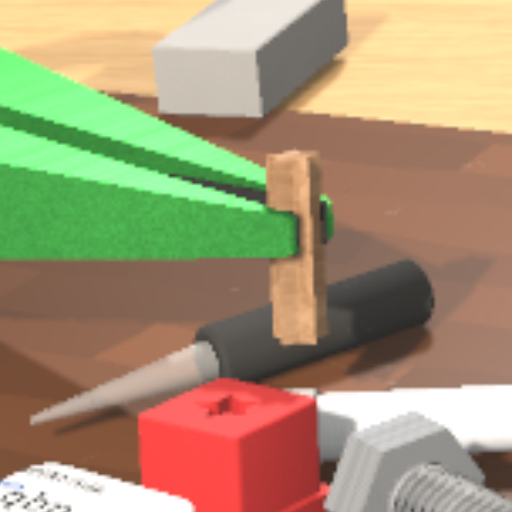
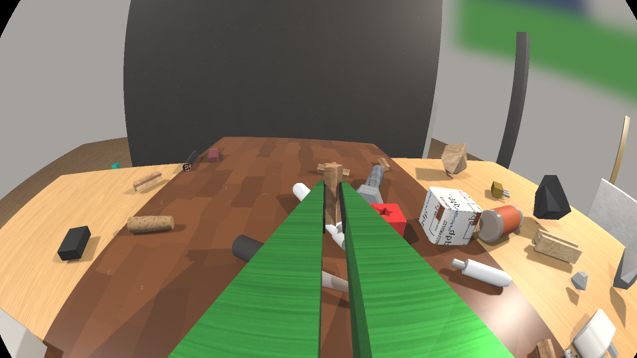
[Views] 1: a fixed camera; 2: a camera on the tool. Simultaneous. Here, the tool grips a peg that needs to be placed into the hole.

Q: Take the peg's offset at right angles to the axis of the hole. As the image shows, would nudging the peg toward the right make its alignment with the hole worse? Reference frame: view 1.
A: Yes
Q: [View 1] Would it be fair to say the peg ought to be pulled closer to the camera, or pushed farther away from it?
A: pulled
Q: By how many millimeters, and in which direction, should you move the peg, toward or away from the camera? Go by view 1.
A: 36.0 mm toward the camera
